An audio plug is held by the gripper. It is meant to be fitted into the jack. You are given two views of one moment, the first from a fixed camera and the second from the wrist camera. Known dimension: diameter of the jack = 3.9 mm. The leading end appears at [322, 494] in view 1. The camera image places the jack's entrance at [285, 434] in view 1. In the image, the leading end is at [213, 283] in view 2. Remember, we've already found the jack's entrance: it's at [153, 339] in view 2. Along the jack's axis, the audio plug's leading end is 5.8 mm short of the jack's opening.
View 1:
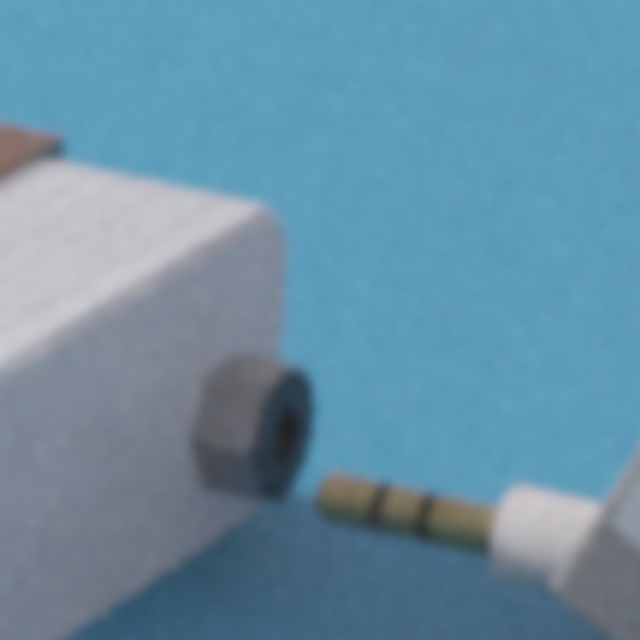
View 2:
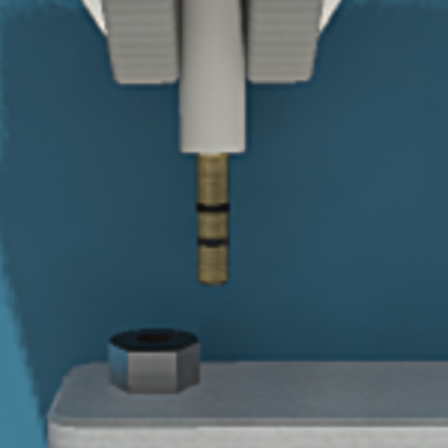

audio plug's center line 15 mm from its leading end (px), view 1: [524, 538]
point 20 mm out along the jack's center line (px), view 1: [552, 492]
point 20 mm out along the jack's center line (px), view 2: [150, 149]
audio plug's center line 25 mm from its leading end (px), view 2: [212, 39]
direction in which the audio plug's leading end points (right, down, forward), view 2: [0.01, 0.96, 0.29]
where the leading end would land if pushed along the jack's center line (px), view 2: [213, 335]
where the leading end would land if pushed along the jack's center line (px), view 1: [245, 478]

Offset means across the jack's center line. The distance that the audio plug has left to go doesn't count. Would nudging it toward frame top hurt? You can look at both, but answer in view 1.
No

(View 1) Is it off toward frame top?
No

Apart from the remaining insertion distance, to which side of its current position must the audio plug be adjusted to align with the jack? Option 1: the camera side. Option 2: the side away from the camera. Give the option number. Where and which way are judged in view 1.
2

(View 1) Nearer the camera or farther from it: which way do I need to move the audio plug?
Farther from it.

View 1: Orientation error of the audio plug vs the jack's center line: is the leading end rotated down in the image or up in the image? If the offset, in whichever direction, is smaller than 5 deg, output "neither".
neither

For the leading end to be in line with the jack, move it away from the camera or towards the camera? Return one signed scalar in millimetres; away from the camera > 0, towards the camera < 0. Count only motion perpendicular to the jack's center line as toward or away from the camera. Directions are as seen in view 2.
-1.1
